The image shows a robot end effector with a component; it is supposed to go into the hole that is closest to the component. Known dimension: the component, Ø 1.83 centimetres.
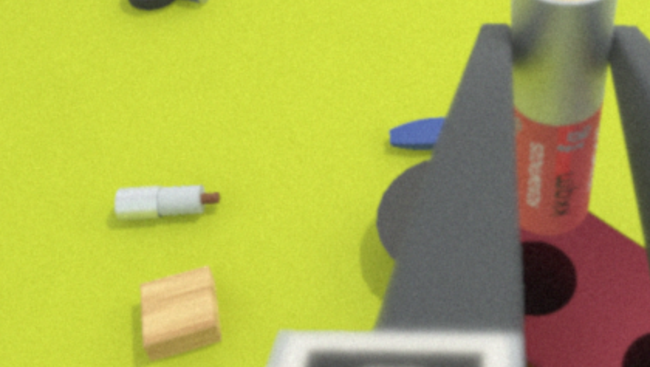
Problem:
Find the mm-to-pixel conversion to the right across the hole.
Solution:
4.2
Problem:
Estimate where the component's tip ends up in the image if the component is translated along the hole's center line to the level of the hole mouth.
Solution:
(541, 272)
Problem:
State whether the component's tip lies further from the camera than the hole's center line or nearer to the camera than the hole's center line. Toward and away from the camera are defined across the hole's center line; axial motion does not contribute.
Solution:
Further
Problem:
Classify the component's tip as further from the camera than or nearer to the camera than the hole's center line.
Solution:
Further
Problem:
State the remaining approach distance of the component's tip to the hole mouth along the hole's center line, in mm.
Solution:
28 mm
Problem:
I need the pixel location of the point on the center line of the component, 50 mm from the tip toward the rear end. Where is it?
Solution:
(561, 32)
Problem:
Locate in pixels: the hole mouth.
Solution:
(534, 277)
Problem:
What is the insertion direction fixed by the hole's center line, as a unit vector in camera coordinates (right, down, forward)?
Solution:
[-0.01, 0.74, 0.68]
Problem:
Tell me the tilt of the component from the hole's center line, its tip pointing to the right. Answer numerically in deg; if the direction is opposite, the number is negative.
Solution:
0
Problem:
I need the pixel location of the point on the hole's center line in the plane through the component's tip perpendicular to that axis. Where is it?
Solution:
(539, 205)
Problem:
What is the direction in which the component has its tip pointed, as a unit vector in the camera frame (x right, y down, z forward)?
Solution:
[-0.01, 0.74, 0.68]
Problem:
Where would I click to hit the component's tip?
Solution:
(547, 200)
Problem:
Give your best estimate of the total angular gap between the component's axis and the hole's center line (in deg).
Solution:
0°
